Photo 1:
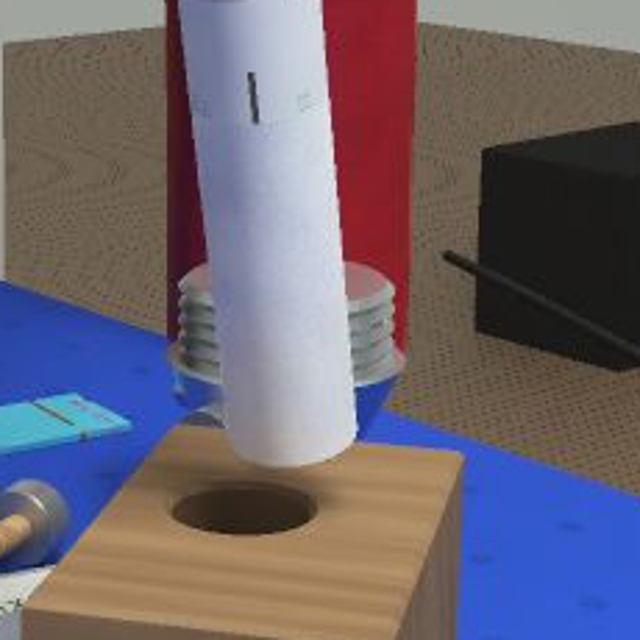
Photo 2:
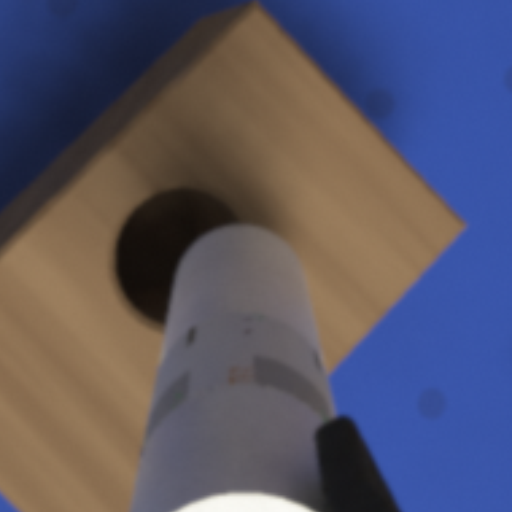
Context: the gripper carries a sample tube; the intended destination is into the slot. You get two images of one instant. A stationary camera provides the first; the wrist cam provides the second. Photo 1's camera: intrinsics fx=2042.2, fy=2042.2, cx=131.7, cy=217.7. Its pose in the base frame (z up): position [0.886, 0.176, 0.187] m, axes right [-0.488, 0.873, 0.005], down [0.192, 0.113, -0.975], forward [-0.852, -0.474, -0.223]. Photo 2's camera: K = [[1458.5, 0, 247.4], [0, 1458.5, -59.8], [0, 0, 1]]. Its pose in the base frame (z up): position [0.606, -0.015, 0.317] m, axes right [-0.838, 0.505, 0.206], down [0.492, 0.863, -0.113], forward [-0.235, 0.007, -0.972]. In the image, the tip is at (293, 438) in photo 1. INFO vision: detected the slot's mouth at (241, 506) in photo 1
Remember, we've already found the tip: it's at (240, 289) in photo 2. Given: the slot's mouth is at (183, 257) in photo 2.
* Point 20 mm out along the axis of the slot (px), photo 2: (203, 269)

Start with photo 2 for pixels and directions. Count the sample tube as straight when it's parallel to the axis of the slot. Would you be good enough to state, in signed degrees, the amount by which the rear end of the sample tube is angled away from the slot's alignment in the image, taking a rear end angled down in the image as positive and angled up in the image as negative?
+6°

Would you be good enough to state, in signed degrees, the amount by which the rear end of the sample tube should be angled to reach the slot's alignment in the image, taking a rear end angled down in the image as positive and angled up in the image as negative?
-6°

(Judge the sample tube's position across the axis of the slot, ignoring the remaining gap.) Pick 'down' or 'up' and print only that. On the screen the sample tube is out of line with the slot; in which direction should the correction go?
up

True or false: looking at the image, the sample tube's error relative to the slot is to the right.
True

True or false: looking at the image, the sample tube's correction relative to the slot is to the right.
False
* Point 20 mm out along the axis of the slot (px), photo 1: (243, 397)
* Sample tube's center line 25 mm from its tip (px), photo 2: (241, 326)
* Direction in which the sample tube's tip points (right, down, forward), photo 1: [0.12, 0.91, 0.40]
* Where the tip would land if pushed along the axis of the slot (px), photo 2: (226, 281)
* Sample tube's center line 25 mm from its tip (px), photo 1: (280, 309)
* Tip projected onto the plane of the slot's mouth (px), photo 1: (291, 506)

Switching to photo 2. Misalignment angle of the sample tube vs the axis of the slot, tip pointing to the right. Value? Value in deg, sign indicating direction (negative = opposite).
11

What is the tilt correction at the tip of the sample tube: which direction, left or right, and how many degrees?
Left, 11°

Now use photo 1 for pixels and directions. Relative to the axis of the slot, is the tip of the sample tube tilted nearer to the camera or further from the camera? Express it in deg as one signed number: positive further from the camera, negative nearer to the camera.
11

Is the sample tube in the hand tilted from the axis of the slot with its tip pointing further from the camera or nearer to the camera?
Further
